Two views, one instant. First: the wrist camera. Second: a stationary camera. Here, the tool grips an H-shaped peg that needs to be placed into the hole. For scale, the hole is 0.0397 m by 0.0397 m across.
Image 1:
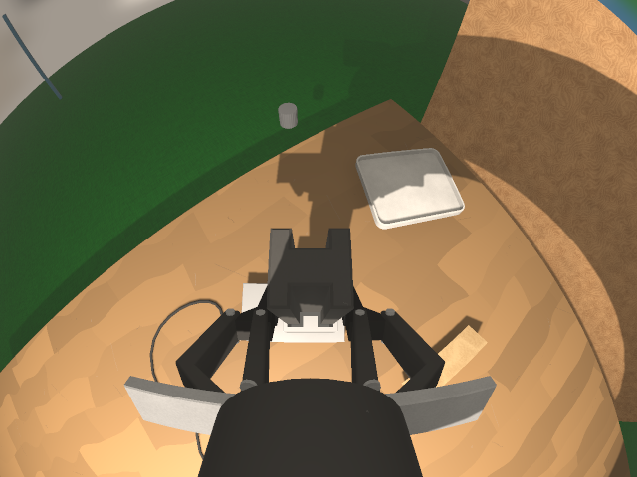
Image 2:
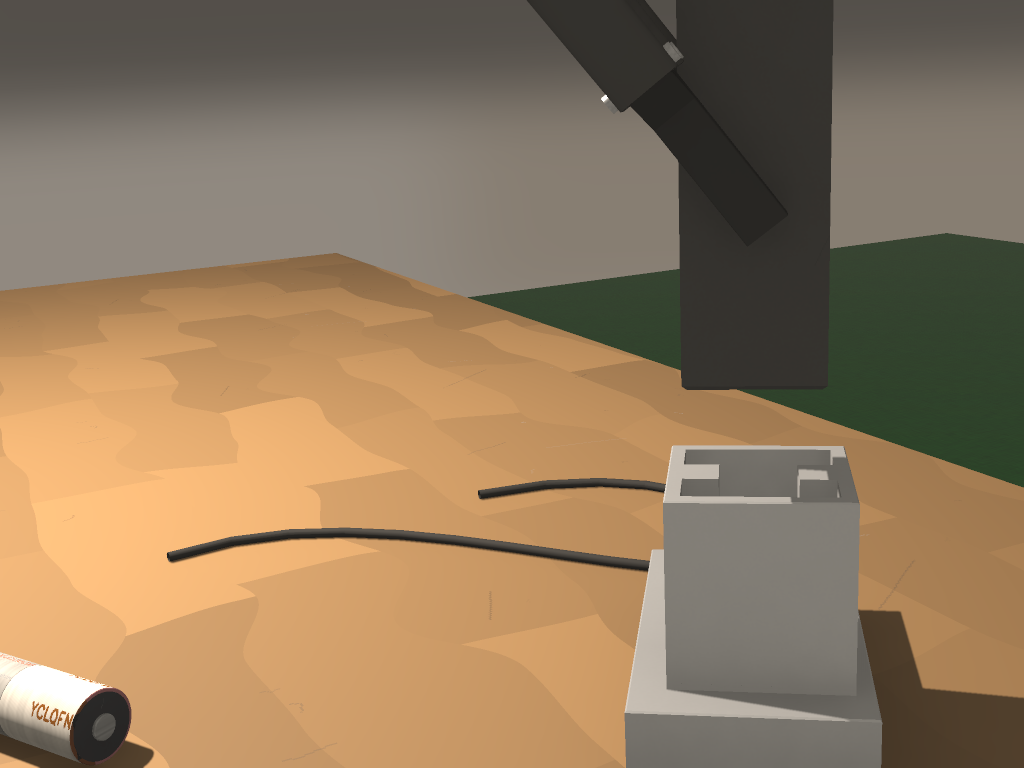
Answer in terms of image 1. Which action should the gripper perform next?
It's lined up and straight, so slide it straight in.
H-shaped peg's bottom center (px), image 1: (310, 301)
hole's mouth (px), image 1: (310, 304)
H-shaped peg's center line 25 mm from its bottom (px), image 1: (310, 296)
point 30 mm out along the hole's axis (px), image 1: (310, 299)
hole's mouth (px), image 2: (758, 471)
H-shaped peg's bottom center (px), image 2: (753, 373)
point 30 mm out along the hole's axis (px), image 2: (758, 361)
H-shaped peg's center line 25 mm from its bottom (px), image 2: (753, 278)
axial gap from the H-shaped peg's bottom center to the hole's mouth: 27 mm
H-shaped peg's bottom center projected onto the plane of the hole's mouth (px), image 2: (753, 471)
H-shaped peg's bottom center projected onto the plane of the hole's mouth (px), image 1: (310, 305)
